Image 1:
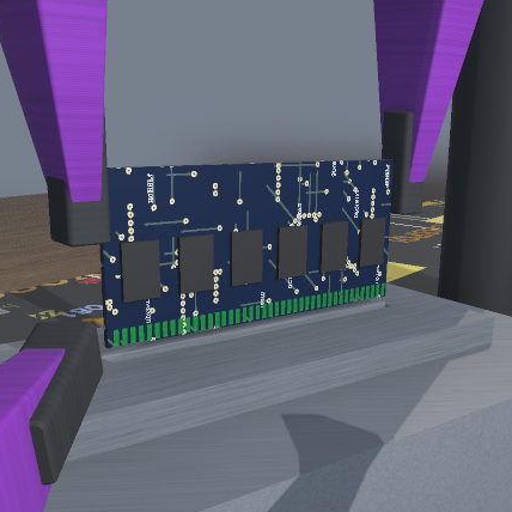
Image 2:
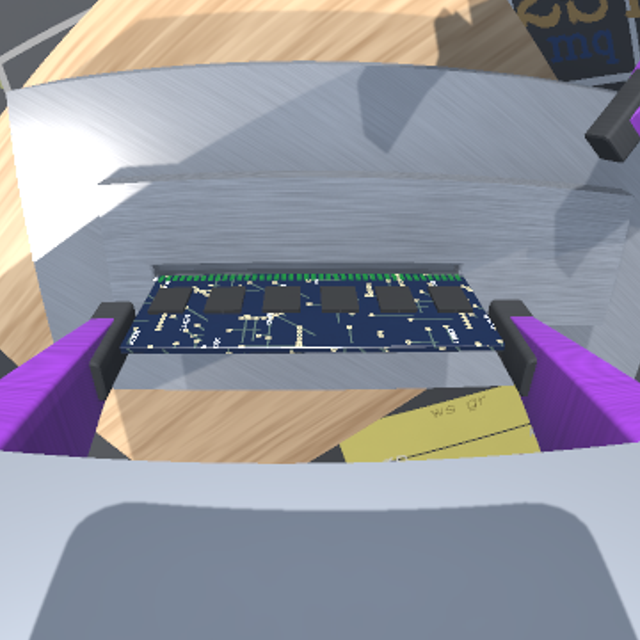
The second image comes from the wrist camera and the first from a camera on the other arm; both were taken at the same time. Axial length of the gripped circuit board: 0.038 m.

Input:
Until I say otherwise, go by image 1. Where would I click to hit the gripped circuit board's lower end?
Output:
(264, 318)
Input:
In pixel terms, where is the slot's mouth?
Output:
(269, 327)
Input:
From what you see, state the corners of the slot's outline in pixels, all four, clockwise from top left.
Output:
(104, 357), (385, 301), (394, 304), (113, 361)
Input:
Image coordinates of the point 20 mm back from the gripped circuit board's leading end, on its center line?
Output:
(265, 238)
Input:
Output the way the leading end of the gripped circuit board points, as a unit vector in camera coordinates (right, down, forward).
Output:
[-0.05, 0.95, 0.32]
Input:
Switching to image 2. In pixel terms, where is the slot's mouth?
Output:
(306, 270)
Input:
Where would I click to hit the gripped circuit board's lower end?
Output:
(311, 276)
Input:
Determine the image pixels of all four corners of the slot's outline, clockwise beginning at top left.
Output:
(152, 266), (460, 265), (458, 277), (154, 279)
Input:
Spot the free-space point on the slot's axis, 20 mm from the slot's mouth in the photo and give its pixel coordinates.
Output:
(306, 304)
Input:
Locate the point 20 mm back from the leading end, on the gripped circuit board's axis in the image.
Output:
(312, 310)
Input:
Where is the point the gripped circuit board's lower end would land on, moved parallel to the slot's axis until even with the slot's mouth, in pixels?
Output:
(311, 272)
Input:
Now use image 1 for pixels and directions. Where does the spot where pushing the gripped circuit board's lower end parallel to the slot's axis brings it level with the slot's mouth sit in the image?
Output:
(263, 327)
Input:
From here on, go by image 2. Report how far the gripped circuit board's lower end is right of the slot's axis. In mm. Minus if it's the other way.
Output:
1
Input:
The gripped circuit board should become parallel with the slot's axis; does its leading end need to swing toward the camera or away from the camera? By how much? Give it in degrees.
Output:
0.0 deg
